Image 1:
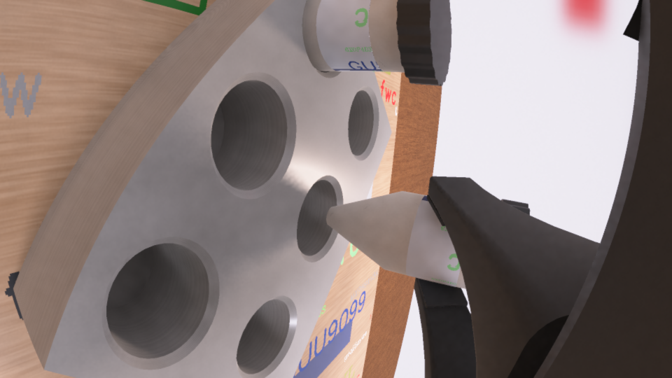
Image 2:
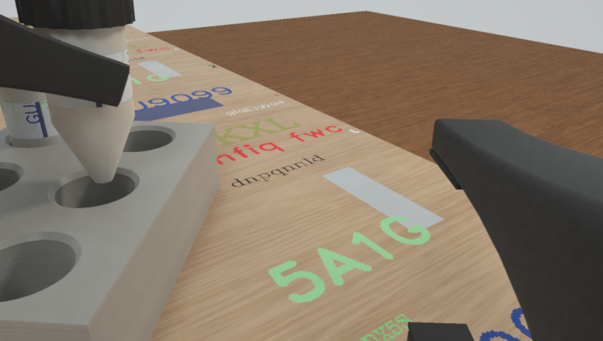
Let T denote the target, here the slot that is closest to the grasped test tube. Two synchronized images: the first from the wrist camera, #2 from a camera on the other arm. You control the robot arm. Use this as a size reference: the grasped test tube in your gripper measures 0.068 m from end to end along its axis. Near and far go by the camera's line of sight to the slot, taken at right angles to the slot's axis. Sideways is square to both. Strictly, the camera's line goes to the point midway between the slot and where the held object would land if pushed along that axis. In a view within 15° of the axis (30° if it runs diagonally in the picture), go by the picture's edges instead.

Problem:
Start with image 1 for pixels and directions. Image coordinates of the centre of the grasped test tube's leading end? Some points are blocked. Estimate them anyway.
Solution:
(330, 215)

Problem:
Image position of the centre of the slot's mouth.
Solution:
(322, 219)

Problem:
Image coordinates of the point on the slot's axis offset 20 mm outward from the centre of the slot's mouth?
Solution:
(372, 231)

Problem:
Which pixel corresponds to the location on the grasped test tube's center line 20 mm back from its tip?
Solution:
(381, 227)

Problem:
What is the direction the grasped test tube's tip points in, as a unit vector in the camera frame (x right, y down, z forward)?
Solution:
[-0.90, -0.17, 0.40]

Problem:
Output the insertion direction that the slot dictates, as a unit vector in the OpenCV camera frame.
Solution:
[-0.88, -0.17, 0.44]

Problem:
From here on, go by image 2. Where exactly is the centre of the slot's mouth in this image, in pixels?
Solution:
(94, 185)

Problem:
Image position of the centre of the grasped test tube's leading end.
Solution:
(103, 179)

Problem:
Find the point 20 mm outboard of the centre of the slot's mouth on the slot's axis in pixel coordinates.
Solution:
(84, 137)

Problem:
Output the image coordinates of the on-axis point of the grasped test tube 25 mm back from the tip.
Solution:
(94, 118)

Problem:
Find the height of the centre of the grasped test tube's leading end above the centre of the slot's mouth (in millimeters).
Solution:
1.3

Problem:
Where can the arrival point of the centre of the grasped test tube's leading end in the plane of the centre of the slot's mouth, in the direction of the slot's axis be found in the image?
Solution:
(104, 182)

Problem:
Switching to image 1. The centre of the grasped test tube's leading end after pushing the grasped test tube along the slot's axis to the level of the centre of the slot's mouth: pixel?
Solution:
(327, 215)

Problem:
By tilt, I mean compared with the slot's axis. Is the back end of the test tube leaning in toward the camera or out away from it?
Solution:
away

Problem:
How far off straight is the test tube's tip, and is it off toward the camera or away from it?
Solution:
2.3°, toward the camera

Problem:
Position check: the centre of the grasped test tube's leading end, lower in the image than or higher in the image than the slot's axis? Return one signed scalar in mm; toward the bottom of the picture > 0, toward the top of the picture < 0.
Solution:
-2.0

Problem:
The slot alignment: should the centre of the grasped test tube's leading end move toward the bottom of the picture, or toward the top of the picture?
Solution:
down

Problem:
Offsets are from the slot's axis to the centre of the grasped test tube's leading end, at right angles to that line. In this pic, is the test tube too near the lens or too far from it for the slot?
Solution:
Too far

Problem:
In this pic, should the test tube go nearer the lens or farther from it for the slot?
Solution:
Nearer
